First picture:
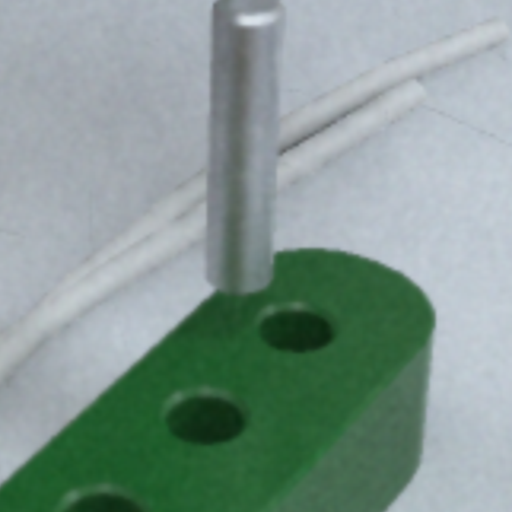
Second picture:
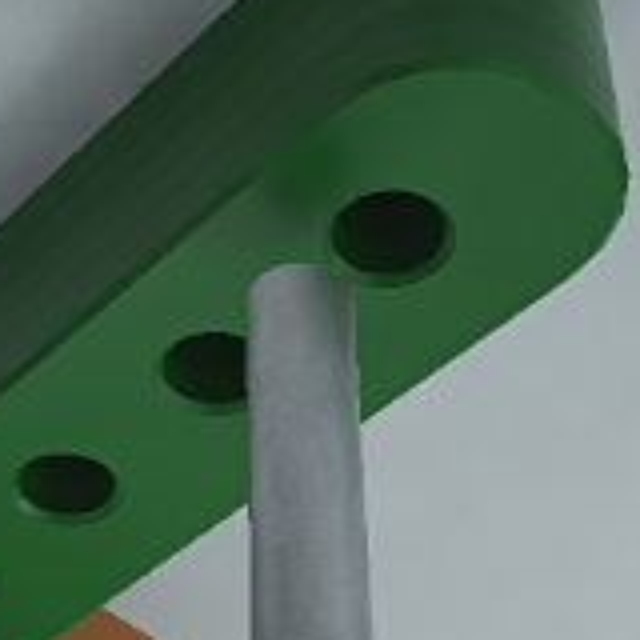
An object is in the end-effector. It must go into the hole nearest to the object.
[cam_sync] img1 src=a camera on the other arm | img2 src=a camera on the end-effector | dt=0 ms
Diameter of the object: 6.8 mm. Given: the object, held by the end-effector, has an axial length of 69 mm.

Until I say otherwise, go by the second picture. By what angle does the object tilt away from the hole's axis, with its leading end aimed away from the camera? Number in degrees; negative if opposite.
1
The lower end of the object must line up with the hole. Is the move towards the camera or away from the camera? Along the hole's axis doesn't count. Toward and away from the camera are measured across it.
away
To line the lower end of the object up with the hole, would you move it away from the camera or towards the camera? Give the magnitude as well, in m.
0.0012 m away
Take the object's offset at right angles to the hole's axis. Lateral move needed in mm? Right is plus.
6.0 mm
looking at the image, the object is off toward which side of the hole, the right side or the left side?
the left side
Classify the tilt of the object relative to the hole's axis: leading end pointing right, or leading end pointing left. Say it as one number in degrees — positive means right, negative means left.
0
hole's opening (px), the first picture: [295, 326]
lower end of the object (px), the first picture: [238, 280]
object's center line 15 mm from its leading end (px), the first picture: [243, 152]
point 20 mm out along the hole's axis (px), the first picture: [305, 161]
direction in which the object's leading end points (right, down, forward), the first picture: [-0.01, 0.86, 0.52]
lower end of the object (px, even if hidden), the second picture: [298, 295]
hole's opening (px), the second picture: [388, 240]
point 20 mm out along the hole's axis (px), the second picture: [404, 474]
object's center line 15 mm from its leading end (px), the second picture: [305, 472]
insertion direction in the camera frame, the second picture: [0.01, -0.81, 0.58]
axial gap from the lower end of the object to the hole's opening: 0.0058 m
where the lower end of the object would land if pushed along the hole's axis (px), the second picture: [297, 232]
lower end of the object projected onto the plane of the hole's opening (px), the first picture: [236, 326]
